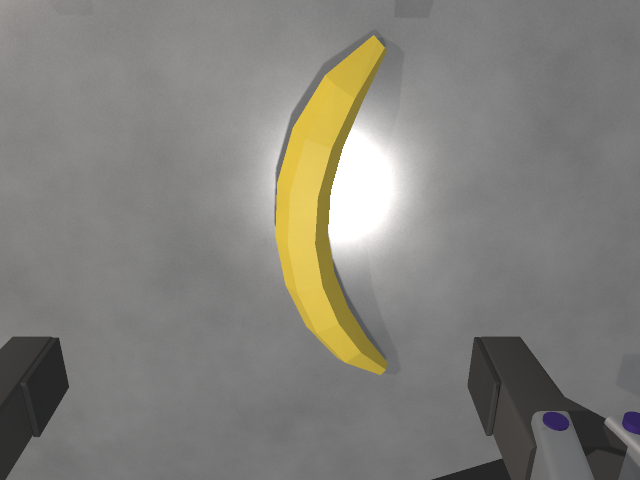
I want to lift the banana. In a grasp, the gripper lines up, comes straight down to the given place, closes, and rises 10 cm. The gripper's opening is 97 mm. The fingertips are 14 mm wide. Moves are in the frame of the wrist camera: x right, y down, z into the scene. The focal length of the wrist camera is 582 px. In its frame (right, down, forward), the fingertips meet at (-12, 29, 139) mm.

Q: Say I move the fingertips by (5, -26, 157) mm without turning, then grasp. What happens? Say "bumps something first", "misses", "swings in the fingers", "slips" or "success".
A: success

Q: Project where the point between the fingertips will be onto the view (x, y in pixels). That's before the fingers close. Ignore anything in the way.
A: (306, 245)

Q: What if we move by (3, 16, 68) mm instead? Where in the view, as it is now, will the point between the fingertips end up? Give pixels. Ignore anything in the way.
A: (292, 365)

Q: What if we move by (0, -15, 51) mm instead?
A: (282, 283)

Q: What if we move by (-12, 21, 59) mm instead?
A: (247, 385)

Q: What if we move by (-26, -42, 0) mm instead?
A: (161, 185)
